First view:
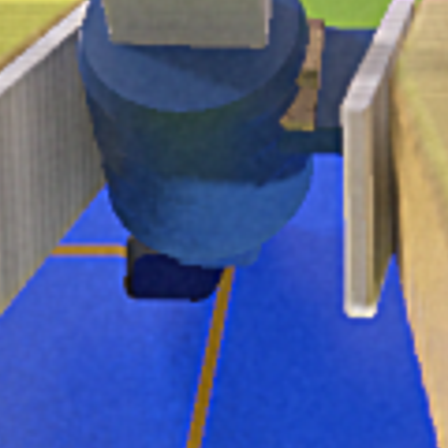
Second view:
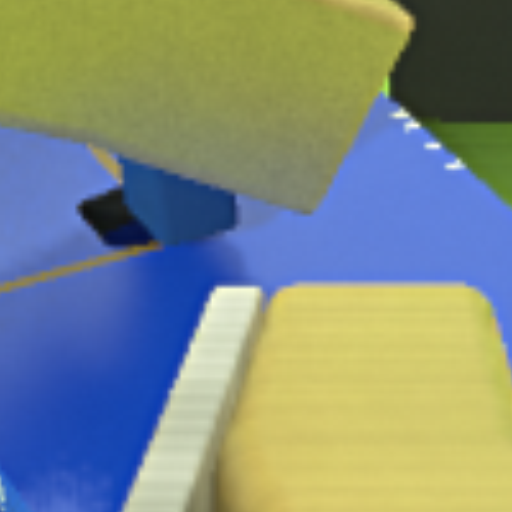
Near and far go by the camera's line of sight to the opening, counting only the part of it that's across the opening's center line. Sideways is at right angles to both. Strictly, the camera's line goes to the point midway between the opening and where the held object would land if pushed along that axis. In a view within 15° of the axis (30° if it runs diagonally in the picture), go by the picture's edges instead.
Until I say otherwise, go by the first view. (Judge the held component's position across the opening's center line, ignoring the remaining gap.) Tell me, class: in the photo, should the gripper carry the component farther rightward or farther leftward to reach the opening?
It should carry it farther leftward.
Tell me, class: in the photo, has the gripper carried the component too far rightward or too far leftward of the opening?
It has carried it too far rightward.
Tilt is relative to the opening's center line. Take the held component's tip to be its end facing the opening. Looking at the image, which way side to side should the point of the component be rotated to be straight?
Right
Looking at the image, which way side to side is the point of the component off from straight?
Left
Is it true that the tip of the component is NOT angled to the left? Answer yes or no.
no
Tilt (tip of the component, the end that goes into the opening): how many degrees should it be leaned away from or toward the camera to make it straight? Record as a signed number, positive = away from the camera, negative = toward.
-8°
